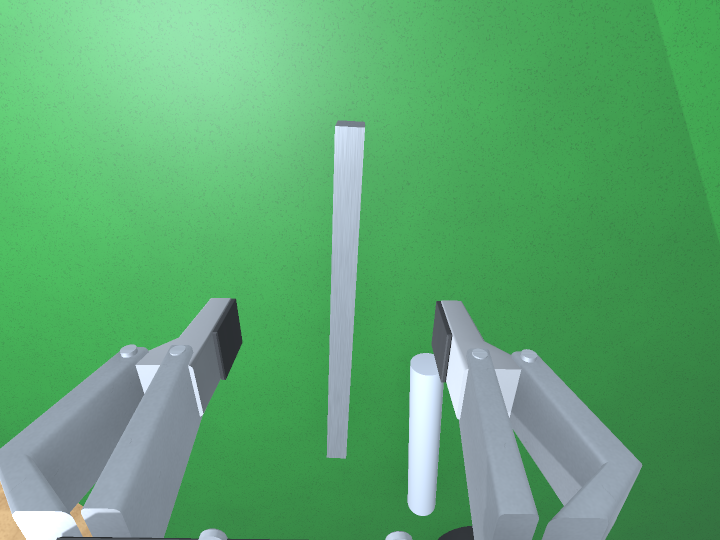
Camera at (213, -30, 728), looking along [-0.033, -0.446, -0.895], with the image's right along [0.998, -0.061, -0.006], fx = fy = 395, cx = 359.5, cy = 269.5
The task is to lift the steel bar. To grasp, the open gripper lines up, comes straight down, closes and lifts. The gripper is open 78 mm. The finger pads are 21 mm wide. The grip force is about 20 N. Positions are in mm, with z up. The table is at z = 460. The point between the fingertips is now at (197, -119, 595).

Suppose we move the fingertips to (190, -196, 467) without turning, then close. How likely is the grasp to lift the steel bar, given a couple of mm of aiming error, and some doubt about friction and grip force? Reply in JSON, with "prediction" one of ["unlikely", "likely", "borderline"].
{"prediction": "likely"}

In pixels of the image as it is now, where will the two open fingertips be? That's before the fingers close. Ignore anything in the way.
(295, 311) and (396, 312)
